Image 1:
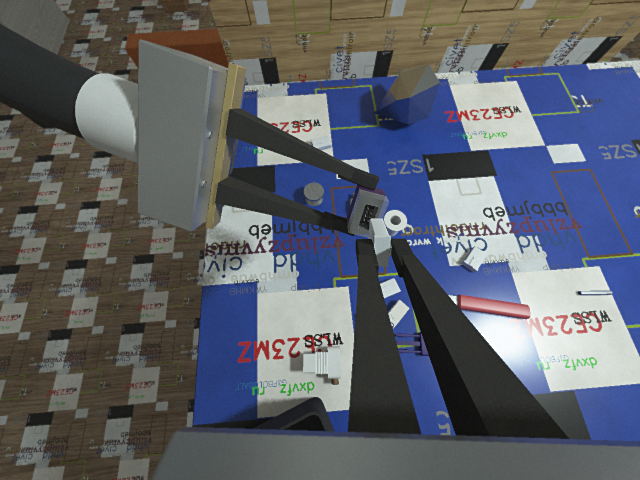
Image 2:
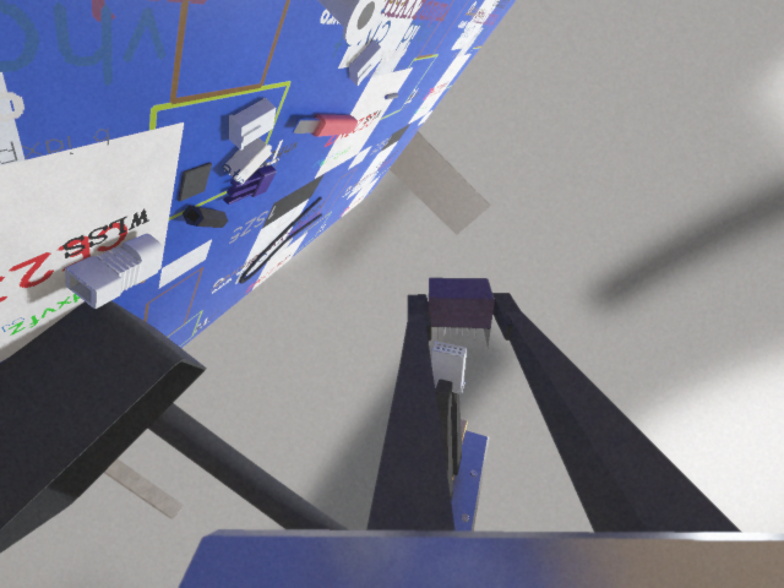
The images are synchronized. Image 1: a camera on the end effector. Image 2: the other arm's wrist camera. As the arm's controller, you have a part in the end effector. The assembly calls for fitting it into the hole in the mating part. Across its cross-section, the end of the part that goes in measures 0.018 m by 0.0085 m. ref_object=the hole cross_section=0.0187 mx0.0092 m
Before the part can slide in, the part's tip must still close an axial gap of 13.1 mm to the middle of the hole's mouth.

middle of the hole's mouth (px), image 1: (367, 217)
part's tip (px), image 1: (375, 230)
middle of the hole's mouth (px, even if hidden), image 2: (456, 335)
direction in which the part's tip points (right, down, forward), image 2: [-0.04, -0.86, -0.51]
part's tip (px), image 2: (449, 348)
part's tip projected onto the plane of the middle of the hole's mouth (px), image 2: (450, 329)
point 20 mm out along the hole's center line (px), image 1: (371, 230)
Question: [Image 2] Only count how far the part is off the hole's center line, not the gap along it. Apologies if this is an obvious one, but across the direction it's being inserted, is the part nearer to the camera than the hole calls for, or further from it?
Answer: further
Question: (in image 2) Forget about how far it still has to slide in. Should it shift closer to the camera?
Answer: Yes
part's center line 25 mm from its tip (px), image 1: (380, 249)
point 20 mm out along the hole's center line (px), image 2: (453, 364)
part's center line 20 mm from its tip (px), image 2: (447, 374)
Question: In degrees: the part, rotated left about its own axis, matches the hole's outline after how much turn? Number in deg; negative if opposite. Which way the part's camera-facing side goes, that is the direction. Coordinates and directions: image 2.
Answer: -16
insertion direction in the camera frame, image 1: [0.05, -0.47, 0.88]
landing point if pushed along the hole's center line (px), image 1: (373, 222)
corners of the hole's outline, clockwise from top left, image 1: (365, 204), (378, 207), (369, 231), (357, 227)
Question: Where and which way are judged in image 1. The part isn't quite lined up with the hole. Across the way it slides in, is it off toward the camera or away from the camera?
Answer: away
